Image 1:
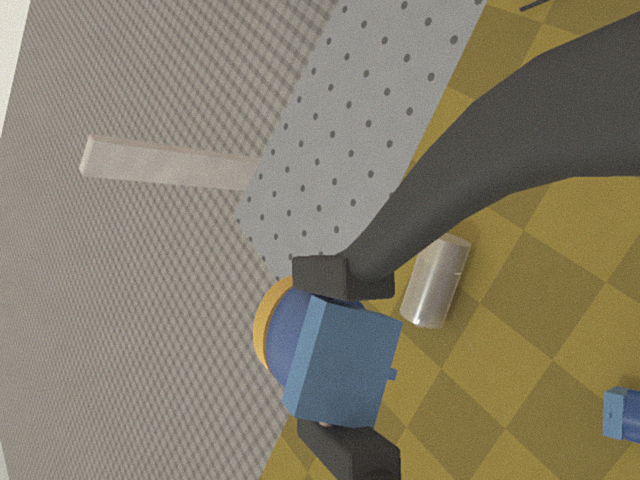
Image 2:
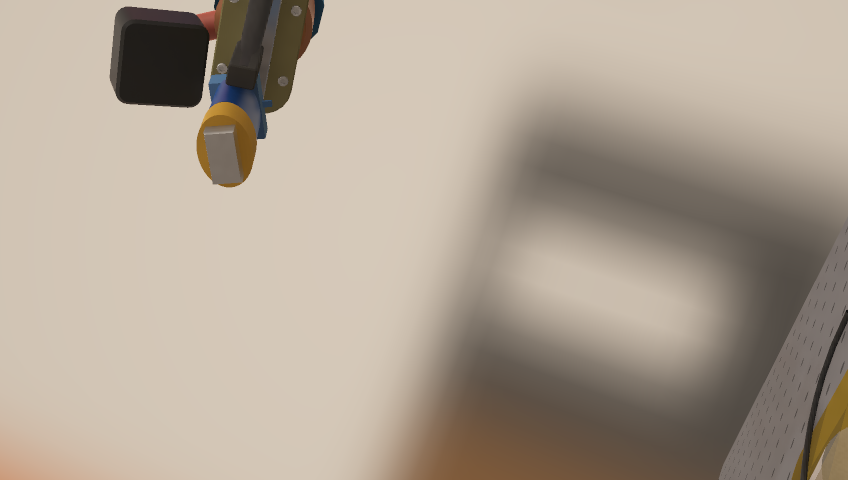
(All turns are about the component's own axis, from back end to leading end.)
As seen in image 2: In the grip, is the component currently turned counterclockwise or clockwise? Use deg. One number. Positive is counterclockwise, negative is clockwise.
17

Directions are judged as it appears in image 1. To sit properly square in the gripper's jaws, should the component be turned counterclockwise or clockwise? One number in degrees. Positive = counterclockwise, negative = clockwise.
17

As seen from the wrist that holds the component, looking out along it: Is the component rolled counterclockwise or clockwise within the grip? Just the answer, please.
Clockwise

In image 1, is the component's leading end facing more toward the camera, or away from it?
Away

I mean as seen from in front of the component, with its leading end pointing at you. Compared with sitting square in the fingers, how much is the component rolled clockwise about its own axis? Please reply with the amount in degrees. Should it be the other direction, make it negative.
-17
